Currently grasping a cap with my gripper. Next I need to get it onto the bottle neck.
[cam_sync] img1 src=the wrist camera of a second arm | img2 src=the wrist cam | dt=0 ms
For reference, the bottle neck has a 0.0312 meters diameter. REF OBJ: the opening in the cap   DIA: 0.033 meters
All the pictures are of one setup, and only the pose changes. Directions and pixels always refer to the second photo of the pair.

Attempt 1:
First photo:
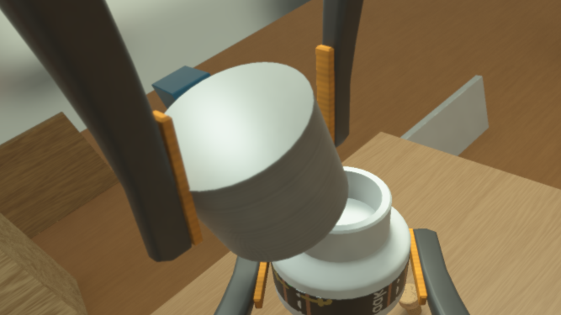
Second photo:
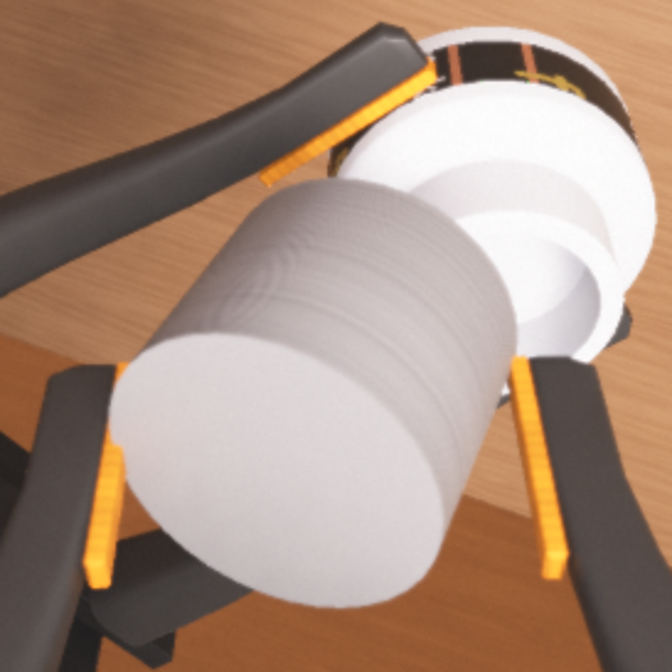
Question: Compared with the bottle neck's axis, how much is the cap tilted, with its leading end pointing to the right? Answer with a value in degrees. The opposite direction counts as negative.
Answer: +20
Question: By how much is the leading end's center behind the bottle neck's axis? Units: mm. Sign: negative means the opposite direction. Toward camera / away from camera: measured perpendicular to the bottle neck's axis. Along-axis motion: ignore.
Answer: -8.2
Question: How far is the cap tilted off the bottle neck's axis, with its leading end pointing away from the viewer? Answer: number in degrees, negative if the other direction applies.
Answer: +5
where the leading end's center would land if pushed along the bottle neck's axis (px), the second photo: [368, 273]

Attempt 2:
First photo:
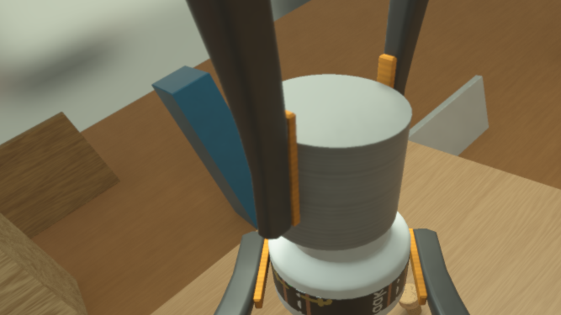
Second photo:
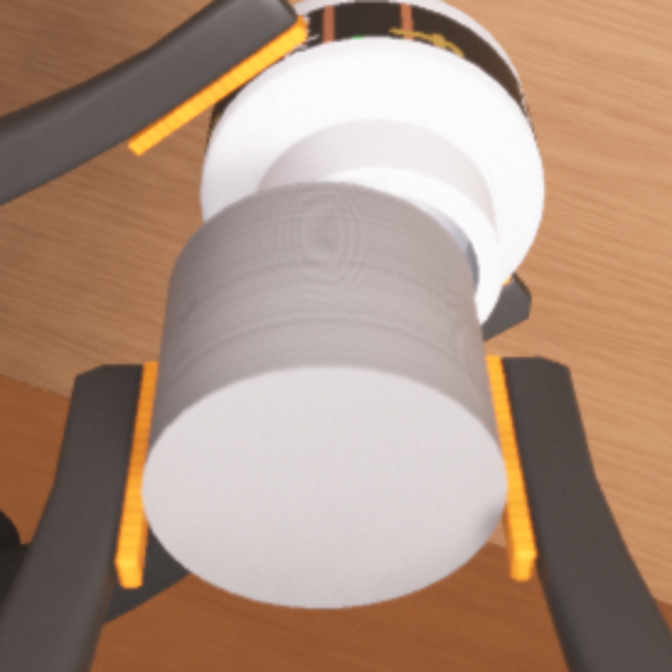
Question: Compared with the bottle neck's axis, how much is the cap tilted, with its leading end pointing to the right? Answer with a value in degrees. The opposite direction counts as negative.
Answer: -1
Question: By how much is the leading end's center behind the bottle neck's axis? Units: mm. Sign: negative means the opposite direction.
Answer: +1.9
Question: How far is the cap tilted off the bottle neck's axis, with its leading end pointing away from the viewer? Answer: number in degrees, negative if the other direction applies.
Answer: -2
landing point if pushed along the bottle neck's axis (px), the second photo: [321, 292]

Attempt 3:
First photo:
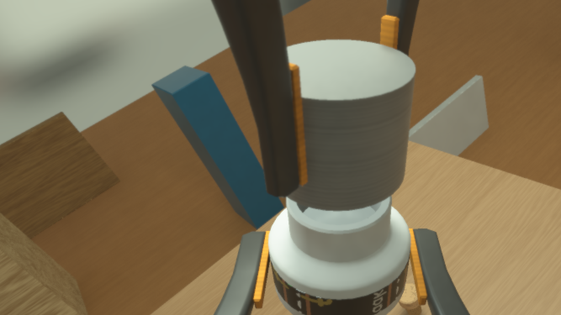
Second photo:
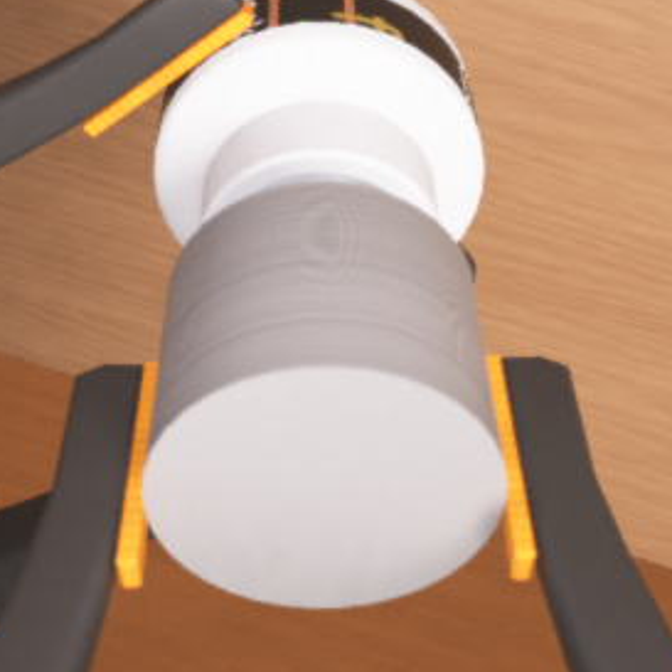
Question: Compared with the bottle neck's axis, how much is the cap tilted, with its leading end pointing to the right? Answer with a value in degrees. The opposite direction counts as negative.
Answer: 0
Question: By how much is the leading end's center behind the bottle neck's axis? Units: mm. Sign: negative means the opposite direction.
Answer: 0.0
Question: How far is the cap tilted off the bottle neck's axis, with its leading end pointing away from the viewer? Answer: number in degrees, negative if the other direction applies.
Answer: 0
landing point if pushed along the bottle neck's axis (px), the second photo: [320, 255]

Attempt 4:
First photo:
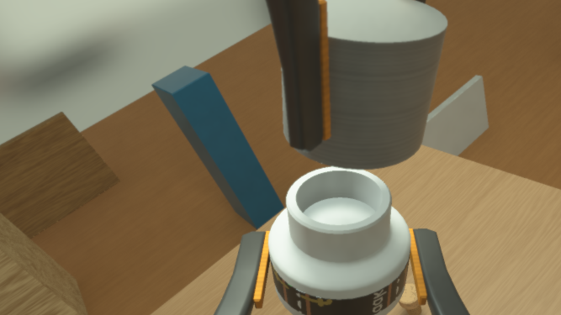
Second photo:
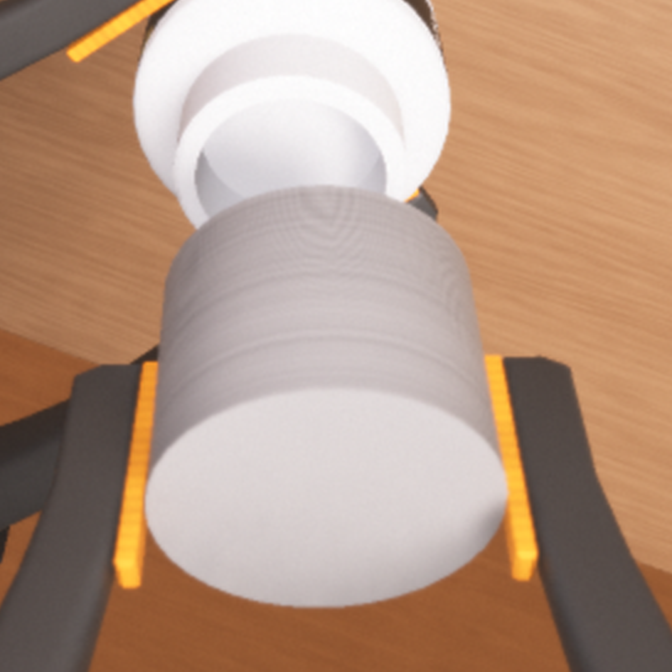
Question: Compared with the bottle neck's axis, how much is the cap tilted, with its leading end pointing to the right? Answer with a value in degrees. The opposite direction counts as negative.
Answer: -1
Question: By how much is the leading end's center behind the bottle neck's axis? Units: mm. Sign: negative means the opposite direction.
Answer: +2.6
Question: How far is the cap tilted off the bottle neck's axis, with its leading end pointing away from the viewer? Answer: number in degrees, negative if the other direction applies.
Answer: -4
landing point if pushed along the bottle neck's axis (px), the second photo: [316, 197]

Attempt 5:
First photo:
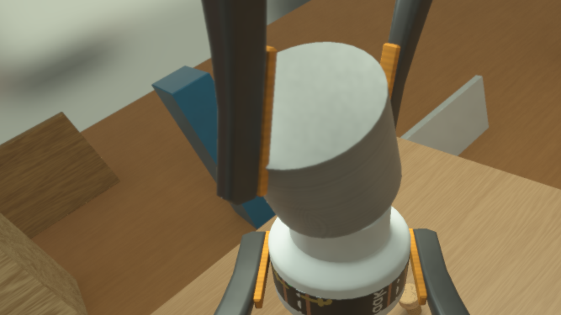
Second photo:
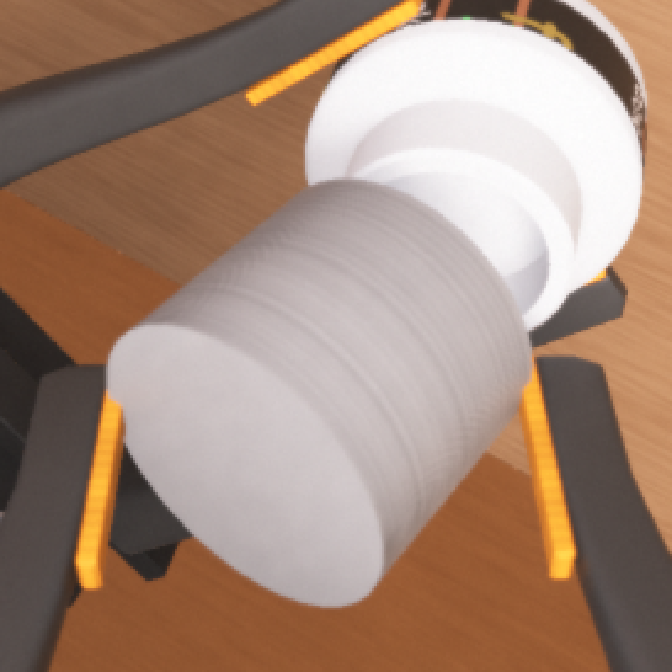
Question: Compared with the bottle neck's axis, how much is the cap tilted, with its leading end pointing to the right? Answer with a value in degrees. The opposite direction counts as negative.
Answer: +21
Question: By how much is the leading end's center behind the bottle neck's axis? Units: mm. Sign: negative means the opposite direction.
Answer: +2.3
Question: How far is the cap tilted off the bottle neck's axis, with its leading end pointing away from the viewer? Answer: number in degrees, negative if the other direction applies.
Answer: -5
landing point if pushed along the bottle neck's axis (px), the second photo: [412, 261]
